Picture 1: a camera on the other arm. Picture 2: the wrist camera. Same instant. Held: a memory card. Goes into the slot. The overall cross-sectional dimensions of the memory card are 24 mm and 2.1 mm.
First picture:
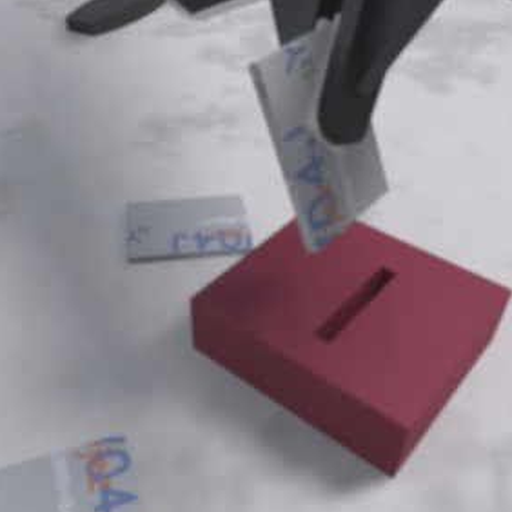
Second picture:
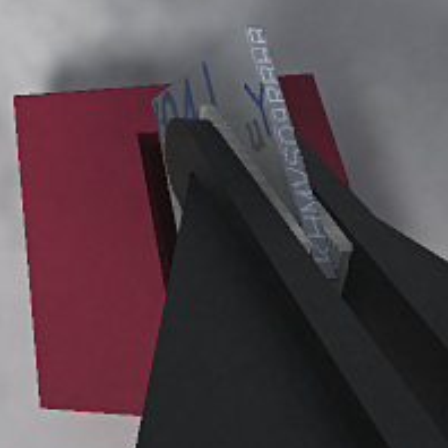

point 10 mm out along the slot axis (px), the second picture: [157, 210]

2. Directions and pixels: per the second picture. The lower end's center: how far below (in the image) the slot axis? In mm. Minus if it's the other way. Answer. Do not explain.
-0.7

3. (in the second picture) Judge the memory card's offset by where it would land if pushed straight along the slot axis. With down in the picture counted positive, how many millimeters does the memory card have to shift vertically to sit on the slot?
0.7 mm
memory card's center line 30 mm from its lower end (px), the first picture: [303, 51]
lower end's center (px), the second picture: [177, 193]

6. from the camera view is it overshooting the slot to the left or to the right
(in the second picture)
to the right
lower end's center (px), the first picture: [350, 220]
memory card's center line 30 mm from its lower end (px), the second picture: [278, 144]
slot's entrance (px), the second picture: [165, 220]
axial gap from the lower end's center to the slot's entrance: 18.8 mm

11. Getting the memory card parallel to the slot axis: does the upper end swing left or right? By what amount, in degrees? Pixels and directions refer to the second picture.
left, 25 deg
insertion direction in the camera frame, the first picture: [0.00, 0.73, 0.68]
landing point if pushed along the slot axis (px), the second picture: [189, 213]
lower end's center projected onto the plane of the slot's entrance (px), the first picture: [338, 296]
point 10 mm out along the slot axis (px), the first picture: [364, 264]
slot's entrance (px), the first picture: [357, 302]

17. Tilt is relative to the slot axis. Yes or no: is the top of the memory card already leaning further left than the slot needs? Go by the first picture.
yes
